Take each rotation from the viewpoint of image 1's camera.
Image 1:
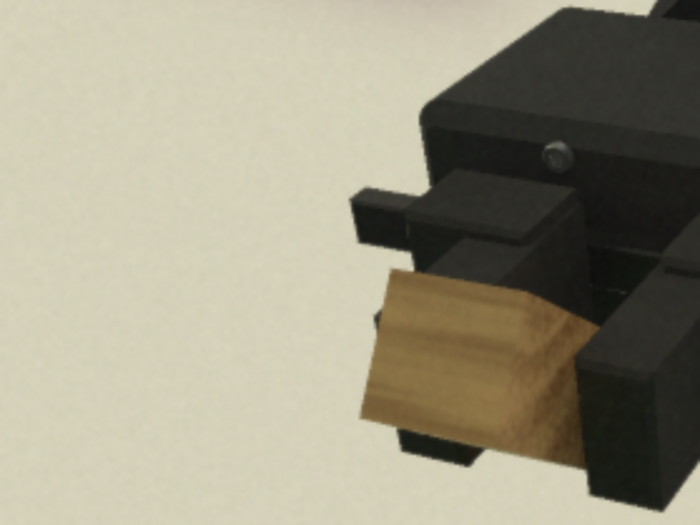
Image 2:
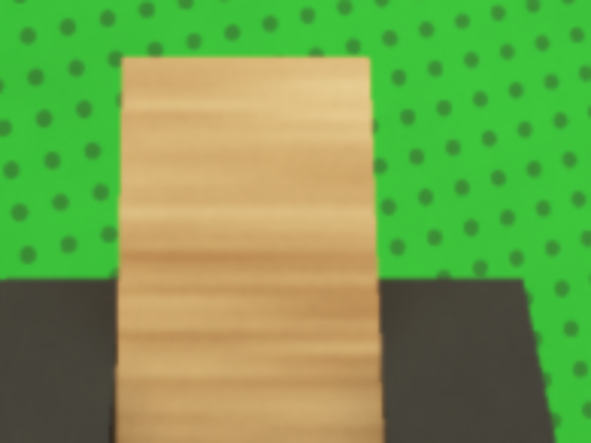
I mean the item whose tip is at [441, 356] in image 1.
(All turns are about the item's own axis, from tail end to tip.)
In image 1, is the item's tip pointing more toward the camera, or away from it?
Toward
